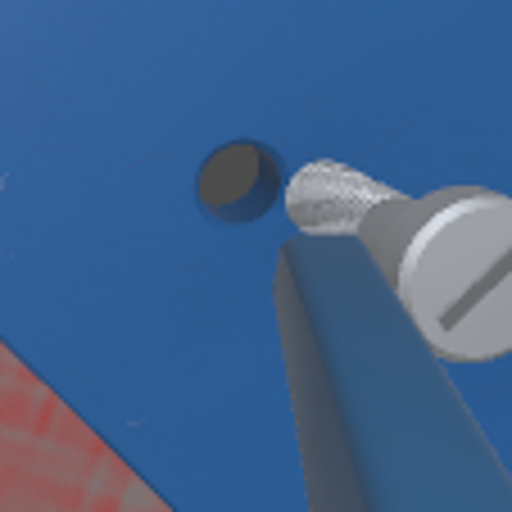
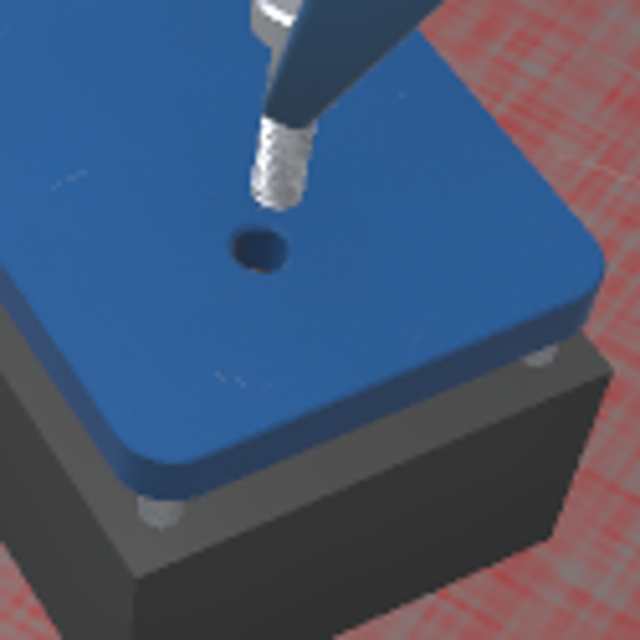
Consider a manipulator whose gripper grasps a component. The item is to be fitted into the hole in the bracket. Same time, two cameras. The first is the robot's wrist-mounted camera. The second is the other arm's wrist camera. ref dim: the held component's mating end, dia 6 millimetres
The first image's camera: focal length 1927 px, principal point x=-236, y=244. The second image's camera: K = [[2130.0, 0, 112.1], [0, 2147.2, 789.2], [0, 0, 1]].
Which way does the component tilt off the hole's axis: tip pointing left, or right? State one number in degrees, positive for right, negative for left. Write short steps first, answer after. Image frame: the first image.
Tip at x=320, y=196
20 mm back along its center line: x=441, y=260
If it were straight, that would be at x=408, y=263
The difference has a component of 34.1 px right
At about 14.51 px/mm, that's 34.1 / 14.51 = 2.4 mm
Its tail end leans asin(2.4 / 20) = 7° that way, so its tip points left
Answer: -7

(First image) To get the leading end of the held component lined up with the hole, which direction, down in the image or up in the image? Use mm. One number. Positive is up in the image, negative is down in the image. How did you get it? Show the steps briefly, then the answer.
Tip at x=320, y=196, hole at x=241, y=186
Gap along the axis ≈ 3.2 mm
Pushed straight in, it lands at x=307, y=187
Its miss has a component of 1.1 px down in the image
Scale that way ≈ 12.22 px/mm
Offset = 1.1 / 12.22 = 0.1 mm
Answer: +0.1
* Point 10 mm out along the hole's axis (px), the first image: x=277, y=216
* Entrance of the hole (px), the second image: x=261, y=247
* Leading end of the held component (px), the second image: x=276, y=193
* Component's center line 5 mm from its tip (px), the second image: x=282, y=156
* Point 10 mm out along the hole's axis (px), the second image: x=271, y=182
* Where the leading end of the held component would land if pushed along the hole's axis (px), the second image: x=273, y=213

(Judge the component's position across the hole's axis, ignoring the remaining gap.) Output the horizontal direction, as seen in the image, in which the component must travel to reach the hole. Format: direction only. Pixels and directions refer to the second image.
left

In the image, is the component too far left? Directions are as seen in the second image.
No
